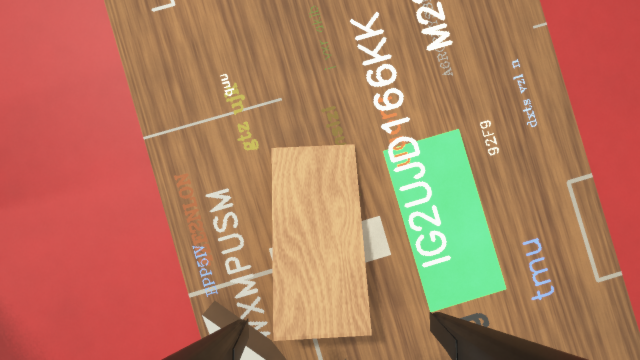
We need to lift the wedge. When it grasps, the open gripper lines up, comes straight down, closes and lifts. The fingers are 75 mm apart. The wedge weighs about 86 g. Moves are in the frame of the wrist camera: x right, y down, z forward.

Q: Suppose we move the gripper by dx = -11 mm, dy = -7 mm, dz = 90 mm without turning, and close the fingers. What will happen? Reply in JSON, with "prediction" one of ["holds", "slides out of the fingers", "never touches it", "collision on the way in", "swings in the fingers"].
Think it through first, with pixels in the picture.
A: Open fingertips: [260, 260] and [371, 257]
Their height above the table: 9 mm
Way in: clear.
The fingers overlap it by 19 mm from their tips.
Width at the pads: 57 mm
Once gripped, the pads press on it head-on.
Weight: about 86 g
Center of mass: [318, 257], 2 mm horizontally from the middle of where it's gripped
The pads can hold that.
Answer: {"prediction": "holds"}

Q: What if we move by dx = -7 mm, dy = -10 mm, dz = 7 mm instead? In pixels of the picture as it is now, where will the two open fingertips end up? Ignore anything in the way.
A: [236, 297] and [409, 291]

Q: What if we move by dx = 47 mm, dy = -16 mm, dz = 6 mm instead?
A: [360, 284] and [532, 278]

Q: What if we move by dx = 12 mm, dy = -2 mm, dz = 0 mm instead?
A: [277, 324] and [457, 317]
